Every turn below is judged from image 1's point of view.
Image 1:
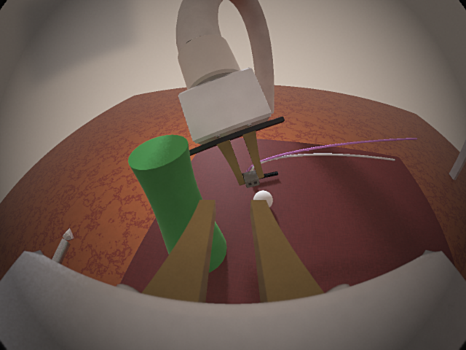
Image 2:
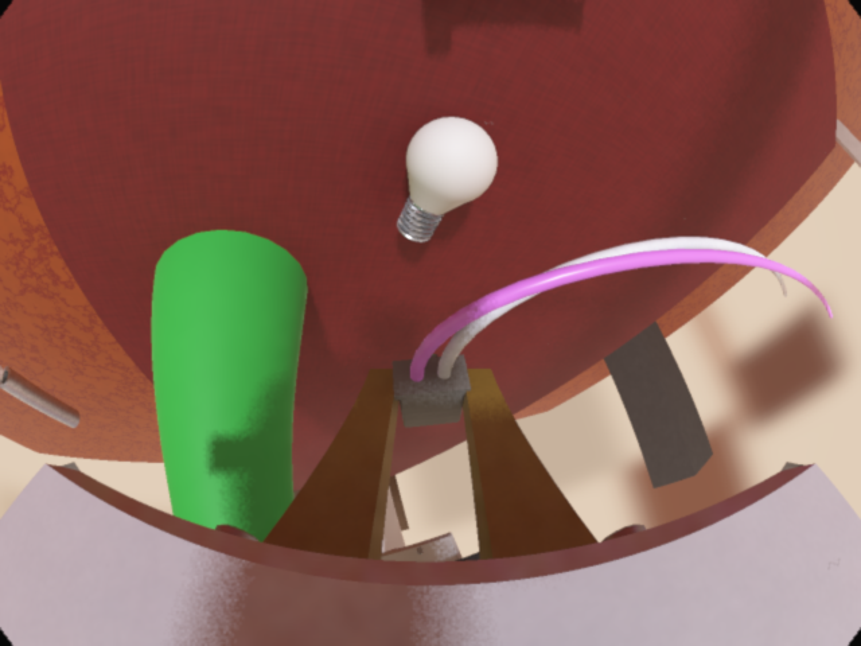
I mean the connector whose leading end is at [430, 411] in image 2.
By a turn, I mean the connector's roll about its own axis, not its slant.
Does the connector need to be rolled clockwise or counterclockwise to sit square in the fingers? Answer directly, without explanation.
Counterclockwise

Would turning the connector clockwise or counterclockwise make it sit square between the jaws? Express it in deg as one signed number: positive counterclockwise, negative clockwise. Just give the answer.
+6.3
